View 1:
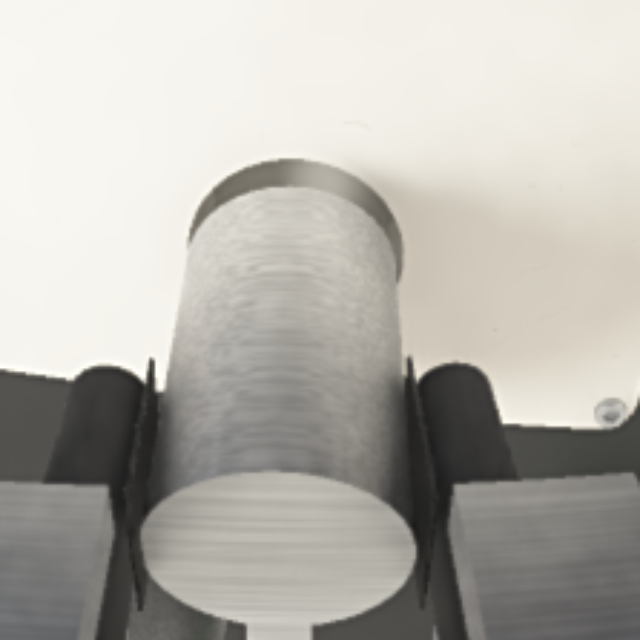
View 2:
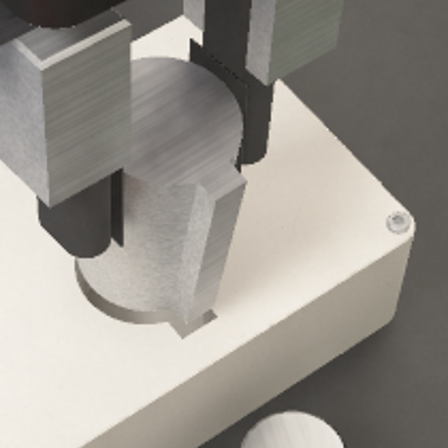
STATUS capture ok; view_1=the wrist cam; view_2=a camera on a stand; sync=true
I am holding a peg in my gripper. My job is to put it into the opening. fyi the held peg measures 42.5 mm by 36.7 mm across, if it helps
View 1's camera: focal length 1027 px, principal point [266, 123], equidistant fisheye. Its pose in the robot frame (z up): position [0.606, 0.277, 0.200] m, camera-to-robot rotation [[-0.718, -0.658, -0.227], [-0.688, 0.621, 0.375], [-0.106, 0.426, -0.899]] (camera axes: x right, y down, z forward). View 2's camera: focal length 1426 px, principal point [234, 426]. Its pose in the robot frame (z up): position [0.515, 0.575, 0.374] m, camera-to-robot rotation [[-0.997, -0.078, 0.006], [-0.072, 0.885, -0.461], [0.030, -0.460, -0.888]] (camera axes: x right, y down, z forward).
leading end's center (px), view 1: [290, 272]
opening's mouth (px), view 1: [295, 255]
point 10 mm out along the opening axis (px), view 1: [290, 287]
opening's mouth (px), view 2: [145, 264]
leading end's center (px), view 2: [144, 252]
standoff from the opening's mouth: 5.8 mm
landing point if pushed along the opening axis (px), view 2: [144, 264]
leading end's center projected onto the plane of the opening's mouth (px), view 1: [293, 254]
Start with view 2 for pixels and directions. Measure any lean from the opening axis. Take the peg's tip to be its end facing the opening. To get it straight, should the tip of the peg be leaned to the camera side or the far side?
Lean it 3° to the camera side.
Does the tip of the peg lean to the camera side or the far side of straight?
It leans to the far side, by 3°.
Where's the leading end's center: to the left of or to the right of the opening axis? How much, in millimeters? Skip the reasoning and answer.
0.3 mm left
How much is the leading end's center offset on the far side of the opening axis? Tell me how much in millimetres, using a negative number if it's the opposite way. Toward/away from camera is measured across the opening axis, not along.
0.0
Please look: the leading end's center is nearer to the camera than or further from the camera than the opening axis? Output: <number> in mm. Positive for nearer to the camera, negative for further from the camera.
0.0
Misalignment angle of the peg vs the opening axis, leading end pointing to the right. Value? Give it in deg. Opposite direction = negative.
-6
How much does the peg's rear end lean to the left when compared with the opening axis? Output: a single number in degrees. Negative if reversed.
-6
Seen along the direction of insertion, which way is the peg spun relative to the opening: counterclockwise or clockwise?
It's spun counterclockwise.
